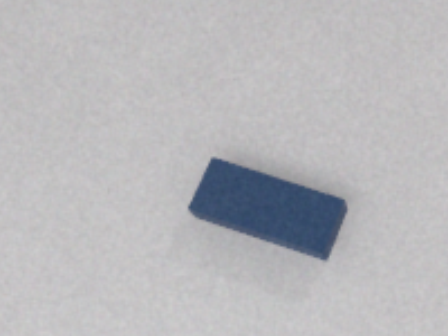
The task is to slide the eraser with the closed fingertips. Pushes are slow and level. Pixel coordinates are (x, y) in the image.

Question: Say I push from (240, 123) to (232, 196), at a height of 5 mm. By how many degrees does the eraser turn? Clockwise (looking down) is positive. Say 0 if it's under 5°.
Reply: -31

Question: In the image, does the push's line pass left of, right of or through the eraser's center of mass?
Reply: Left of it

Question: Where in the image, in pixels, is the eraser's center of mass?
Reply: (269, 208)

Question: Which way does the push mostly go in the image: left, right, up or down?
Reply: down
